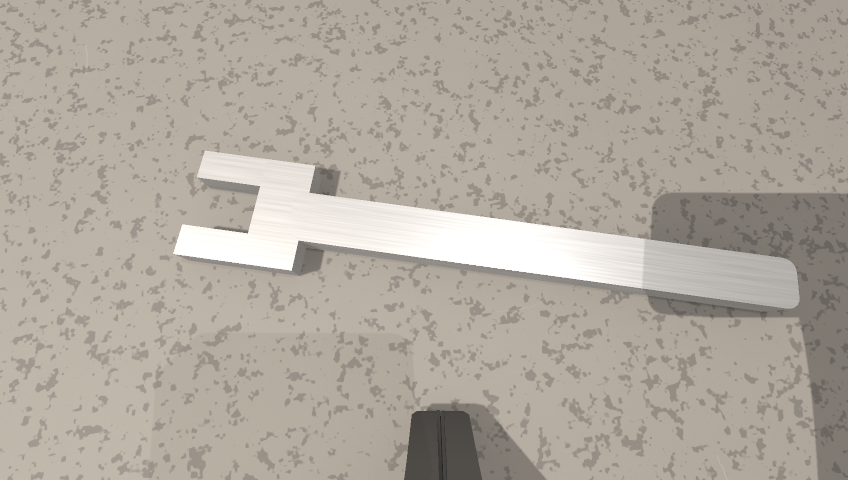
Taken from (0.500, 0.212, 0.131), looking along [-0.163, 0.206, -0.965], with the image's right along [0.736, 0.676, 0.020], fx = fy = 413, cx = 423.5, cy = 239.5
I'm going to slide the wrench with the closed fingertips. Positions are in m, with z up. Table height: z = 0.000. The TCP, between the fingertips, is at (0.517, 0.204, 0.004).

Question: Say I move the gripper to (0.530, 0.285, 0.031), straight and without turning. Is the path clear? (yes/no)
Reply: yes

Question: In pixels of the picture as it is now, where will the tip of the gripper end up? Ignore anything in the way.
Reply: (692, 219)
